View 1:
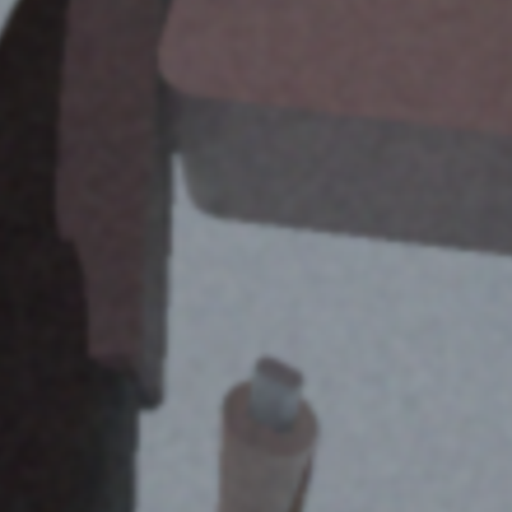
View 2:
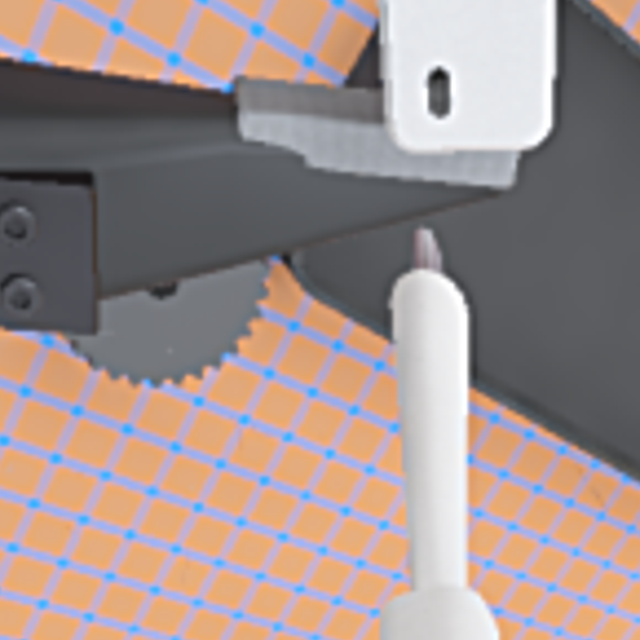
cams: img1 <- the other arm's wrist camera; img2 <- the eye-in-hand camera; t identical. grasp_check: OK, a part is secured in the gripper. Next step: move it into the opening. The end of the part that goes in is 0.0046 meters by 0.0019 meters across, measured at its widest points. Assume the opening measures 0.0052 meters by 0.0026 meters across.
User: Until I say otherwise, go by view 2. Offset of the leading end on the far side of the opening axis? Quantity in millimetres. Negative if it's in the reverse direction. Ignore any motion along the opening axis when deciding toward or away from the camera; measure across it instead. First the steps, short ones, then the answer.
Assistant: View 2: leading end at (427, 248), opening at (439, 93)
View 1: leading end at (279, 371), opening at (284, 161)
Let g be the gap along the axis, d the offset away from view 2's camera, and s the offset to the right in view 2
s ≈ -2.8 mm
In view 2 it looks 12.9 mm out along the axis: 0.39 g + 0.92 d + 0.02 s = 12.9
In view 1 it looks 17.9 mm out along the axis: 0.54 g - 0.29 d - 0.79 s = 17.9
Solving: g = 29.8 mm, d = 1.4 mm
Final answer: 1.4
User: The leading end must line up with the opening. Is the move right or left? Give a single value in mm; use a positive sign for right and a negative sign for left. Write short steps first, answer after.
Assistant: Leading end at (427, 248), opening at (439, 93)
Gap along the axis ≈ 29.9 mm
Pushed straight in, it lands at (415, 110)
Its miss has a component of 25.7 px left
Scale that way ≈ 9.22 px/mm
Offset = 25.7 / 9.22 = 2.8 mm
Final answer: 2.8
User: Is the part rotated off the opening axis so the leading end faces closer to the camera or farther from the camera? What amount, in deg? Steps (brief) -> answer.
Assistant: Leading end at (427, 248)
30 mm back along its center line: (434, 468)
If it were straight, that would be at (443, 424)
The difference has a component of 45.2 px farther from the camera
At about 10.21 px/mm, that's 45.2 / 10.21 = 4.4 mm
Its tail end leans asin(4.4 / 30) = 8° that way, so its leading end points closer to the camera
Final answer: Closer, 8°
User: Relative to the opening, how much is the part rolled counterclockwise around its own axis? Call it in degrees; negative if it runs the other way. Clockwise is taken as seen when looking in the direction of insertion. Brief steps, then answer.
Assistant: Across its leading end, its midline runs from (418, 250) to (437, 245)
Matched to the opening, that would run from (417, 248) to (437, 247)
So it's rolled about 18° counterclockwise
Final answer: 18
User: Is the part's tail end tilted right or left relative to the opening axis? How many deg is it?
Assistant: Left, 2°
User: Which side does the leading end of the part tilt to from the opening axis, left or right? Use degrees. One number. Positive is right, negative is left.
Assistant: 2
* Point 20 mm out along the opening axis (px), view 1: (299, 292)
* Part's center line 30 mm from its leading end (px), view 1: (252, 502)
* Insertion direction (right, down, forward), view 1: [0.04, -0.59, -0.81]
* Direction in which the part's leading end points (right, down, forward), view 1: [0.19, -0.58, -0.79]
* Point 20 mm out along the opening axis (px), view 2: (449, 180)
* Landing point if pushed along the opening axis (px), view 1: (253, 189)
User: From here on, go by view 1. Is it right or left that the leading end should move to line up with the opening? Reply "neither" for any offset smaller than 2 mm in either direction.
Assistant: Right
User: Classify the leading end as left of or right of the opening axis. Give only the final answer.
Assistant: Left
